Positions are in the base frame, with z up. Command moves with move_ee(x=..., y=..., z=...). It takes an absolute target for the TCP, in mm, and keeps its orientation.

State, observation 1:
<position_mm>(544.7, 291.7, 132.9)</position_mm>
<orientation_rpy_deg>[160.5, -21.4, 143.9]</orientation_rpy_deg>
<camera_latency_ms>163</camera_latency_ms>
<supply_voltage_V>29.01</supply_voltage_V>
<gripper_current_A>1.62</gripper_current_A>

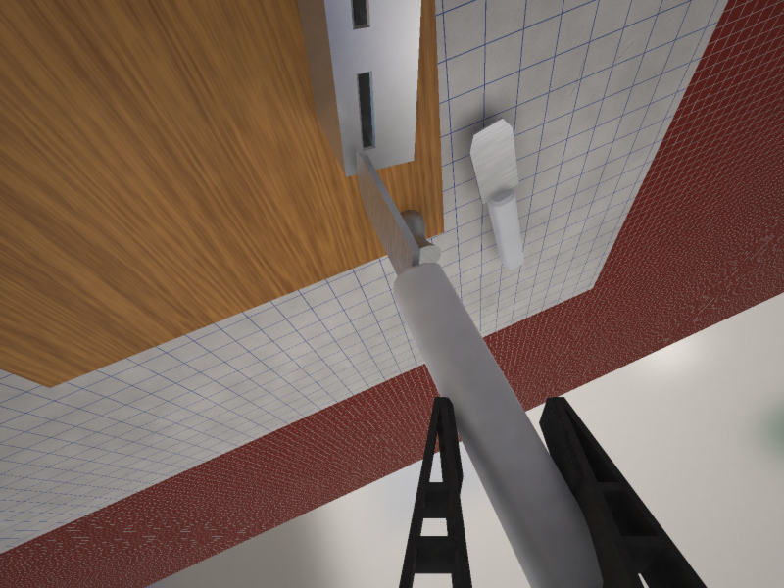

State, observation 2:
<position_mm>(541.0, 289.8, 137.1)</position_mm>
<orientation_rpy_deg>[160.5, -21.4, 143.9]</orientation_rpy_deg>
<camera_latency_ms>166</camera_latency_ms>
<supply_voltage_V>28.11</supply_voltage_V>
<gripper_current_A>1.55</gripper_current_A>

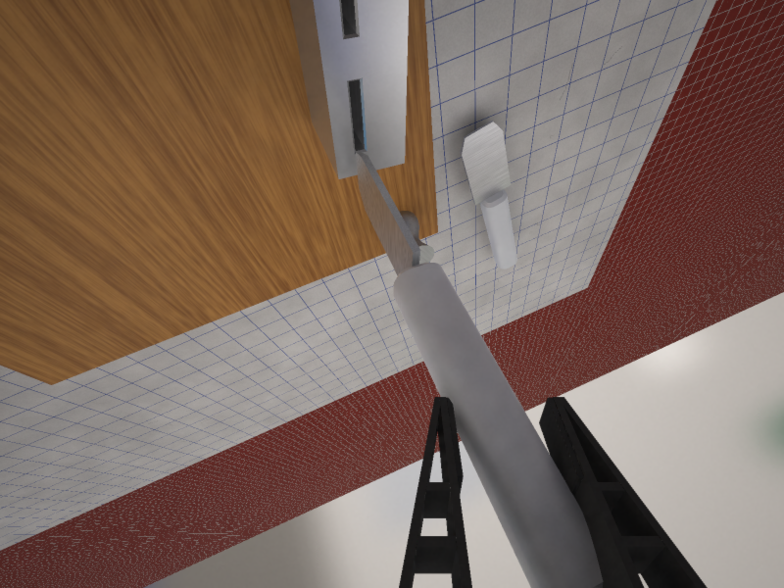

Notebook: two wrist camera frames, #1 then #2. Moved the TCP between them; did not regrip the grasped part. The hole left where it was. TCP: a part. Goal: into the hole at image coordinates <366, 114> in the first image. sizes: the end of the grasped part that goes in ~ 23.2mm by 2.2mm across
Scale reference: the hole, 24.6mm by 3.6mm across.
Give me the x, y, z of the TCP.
(541.0, 289.8, 137.1)
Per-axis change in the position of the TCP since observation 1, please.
(-3.7, -1.9, 4.2)
